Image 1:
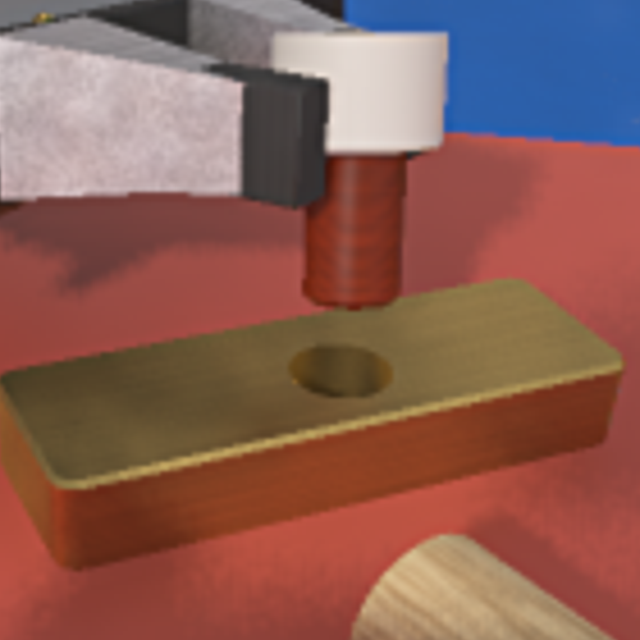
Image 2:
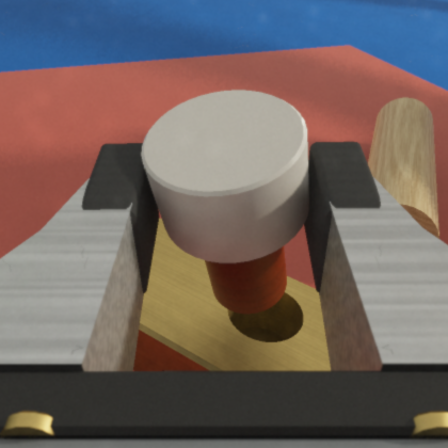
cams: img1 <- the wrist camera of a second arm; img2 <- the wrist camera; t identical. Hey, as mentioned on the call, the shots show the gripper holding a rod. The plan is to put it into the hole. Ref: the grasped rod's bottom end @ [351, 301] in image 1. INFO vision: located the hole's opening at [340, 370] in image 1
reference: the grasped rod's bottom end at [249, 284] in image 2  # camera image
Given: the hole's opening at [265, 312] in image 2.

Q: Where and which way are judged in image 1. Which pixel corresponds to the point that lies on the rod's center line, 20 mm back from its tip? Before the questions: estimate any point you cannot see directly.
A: [355, 169]
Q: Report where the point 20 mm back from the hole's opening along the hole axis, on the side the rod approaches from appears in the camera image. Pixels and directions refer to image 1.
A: [352, 254]
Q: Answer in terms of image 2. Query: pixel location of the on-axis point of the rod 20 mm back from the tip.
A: [237, 219]
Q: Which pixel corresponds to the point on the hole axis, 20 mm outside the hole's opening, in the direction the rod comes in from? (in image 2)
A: [278, 241]
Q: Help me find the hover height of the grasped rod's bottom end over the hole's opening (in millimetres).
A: 9.6
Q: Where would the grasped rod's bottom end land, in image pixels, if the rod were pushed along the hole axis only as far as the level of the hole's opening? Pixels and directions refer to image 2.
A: [244, 317]
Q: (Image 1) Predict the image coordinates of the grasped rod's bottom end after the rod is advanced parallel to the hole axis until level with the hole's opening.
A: [345, 355]
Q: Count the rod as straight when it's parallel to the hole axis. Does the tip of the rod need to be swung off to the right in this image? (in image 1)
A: No.
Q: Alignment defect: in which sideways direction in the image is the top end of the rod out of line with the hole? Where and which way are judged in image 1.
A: Left
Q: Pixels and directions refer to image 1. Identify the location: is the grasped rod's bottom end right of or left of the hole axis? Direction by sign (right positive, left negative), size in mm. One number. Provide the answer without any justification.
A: 0.5
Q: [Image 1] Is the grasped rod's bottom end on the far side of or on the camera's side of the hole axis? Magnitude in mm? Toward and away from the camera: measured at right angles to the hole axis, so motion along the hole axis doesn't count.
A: 5.0 mm to the far side
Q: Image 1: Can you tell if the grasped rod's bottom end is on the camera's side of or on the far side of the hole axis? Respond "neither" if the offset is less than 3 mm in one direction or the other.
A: Far side
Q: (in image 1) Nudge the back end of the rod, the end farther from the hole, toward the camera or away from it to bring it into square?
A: Toward the camera
